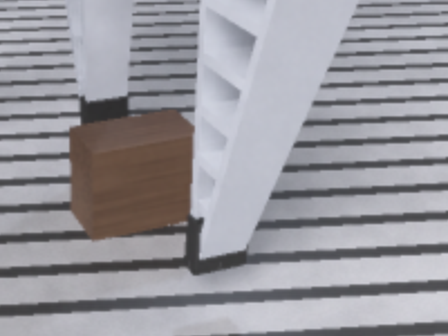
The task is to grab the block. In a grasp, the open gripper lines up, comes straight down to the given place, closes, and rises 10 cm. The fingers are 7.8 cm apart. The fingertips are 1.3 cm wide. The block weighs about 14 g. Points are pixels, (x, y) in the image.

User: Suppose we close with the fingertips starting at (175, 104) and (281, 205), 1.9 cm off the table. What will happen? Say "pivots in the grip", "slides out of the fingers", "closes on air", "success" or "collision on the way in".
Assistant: closes on air
